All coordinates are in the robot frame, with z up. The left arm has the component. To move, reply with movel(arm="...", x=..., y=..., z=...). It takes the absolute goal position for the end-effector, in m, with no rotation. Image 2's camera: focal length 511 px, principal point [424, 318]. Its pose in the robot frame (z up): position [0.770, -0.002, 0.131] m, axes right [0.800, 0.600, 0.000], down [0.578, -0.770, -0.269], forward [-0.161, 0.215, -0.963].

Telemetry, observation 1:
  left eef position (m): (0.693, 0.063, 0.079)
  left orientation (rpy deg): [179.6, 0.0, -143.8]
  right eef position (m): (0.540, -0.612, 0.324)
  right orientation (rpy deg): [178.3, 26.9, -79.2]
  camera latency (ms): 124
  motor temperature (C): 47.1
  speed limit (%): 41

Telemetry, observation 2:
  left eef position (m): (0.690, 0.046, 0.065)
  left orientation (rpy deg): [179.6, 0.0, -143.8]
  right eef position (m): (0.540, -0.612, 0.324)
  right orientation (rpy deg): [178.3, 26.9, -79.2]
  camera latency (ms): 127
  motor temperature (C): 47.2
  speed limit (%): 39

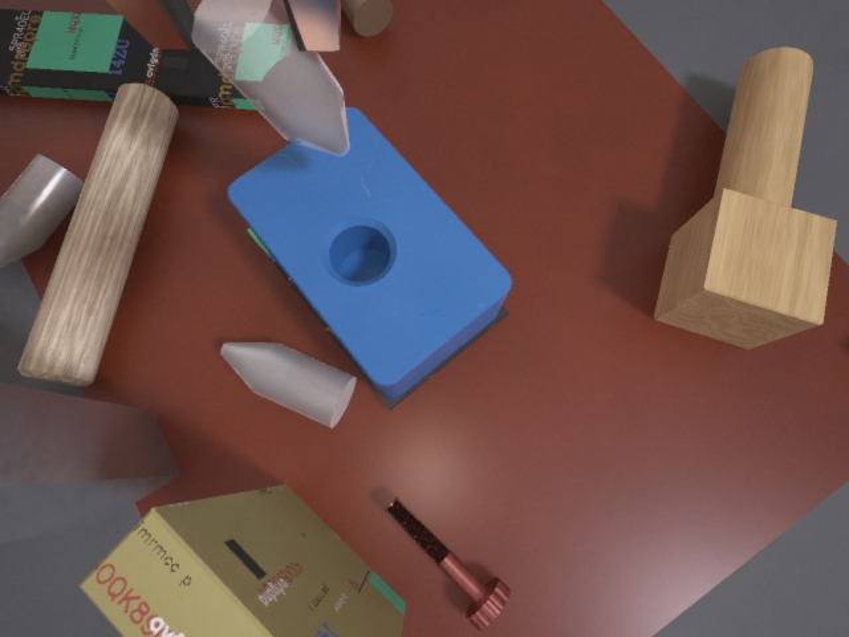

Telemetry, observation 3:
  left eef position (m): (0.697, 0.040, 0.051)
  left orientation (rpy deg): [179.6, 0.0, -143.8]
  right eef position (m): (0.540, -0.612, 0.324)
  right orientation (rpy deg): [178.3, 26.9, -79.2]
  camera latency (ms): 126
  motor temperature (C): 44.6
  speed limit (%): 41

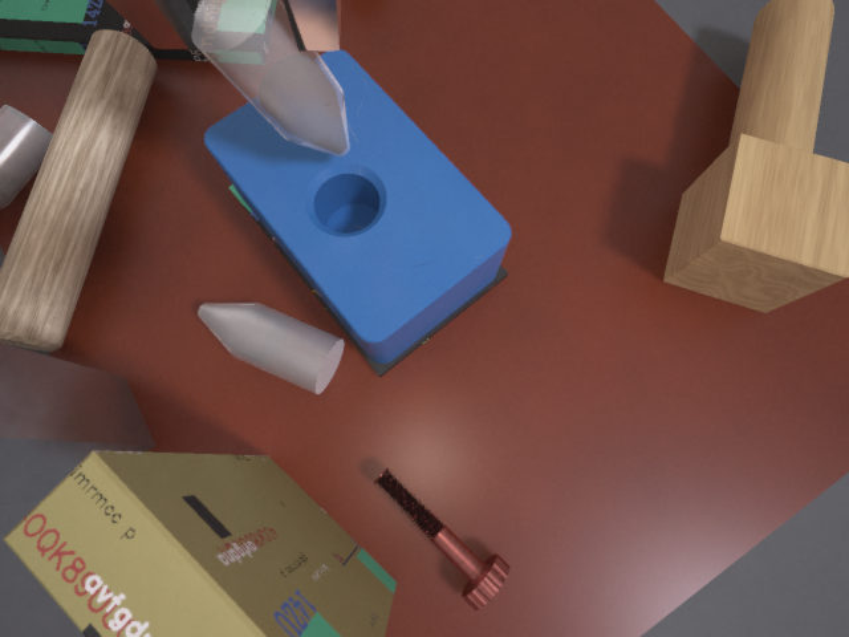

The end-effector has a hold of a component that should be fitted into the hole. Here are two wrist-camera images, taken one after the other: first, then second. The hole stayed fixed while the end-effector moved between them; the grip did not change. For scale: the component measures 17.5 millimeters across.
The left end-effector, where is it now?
(0.697, 0.040, 0.051)

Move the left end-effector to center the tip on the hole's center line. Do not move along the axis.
movel(arm="left", x=0.702, y=0.033, z=0.051)

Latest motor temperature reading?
44.6 C

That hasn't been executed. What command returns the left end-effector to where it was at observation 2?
movel(arm="left", x=0.690, y=0.046, z=0.065)
